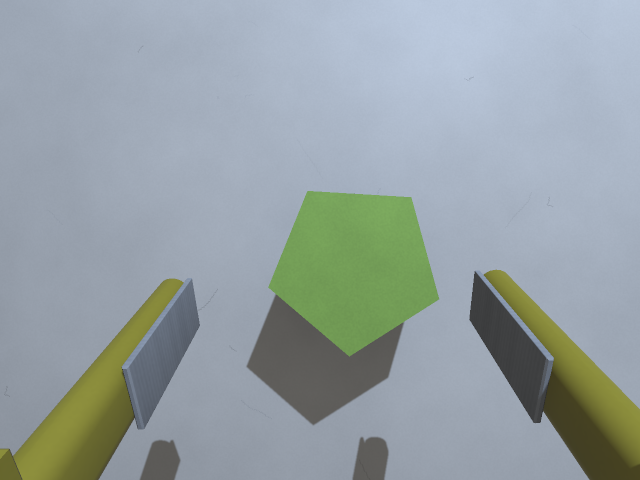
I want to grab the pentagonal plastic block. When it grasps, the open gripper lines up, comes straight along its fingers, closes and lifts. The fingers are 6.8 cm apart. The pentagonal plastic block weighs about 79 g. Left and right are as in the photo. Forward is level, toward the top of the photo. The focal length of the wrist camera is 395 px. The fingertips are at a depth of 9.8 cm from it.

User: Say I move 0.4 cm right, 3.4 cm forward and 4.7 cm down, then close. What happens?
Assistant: It's held firmly, and lifts cleanly.
